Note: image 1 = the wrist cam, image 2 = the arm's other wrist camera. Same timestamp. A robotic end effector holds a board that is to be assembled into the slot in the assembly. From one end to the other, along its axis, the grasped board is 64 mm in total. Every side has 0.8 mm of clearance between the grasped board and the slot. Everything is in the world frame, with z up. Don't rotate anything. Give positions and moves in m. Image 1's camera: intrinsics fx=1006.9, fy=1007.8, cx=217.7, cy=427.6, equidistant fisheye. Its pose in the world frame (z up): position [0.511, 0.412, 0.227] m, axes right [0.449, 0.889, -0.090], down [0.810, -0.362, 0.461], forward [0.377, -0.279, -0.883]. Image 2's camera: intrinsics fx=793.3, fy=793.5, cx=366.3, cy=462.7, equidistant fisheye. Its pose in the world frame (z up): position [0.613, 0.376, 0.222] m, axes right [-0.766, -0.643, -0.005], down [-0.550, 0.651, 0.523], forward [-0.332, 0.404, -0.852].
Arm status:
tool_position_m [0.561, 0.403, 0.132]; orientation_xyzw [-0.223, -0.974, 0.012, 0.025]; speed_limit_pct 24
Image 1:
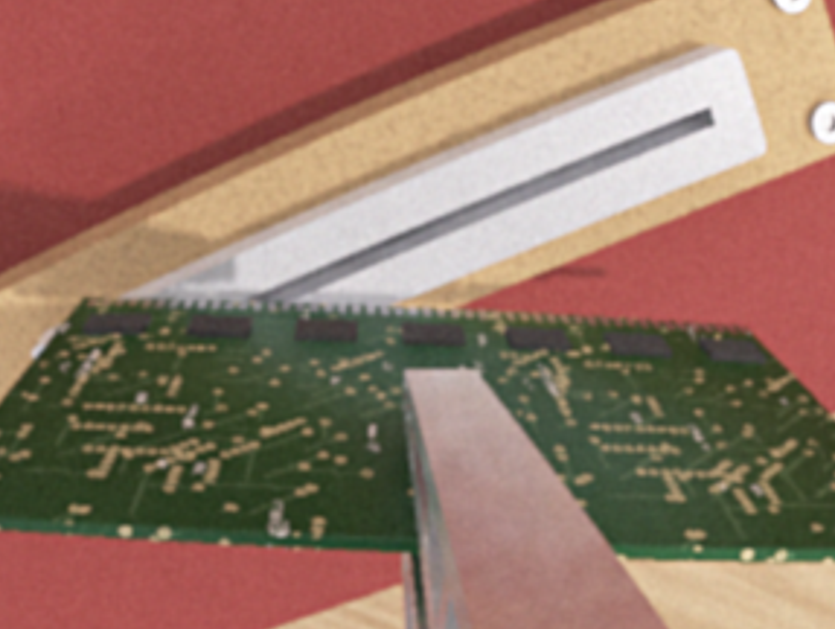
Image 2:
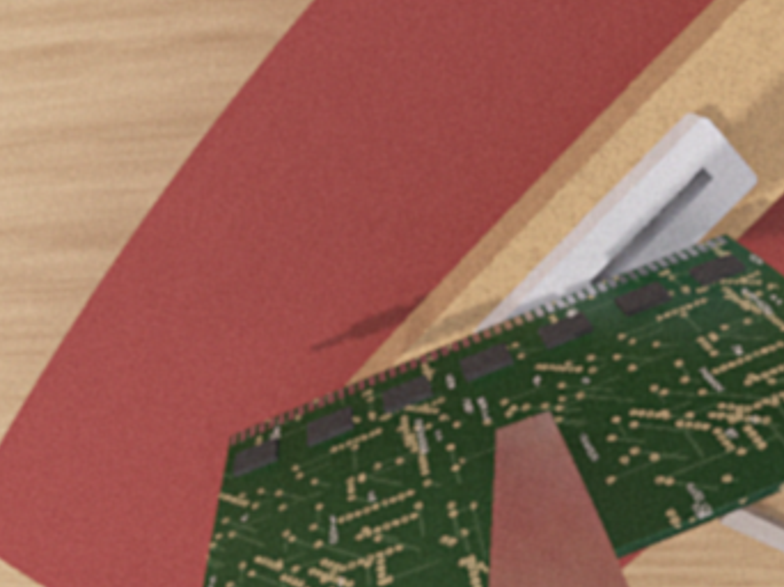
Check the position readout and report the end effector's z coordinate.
0.132 m

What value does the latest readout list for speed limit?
24%

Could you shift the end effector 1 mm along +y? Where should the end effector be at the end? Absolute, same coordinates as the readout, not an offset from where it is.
[0.561, 0.404, 0.132]

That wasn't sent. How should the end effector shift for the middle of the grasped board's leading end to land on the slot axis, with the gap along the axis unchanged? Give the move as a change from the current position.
[-0.010, 0.000, 0.000]
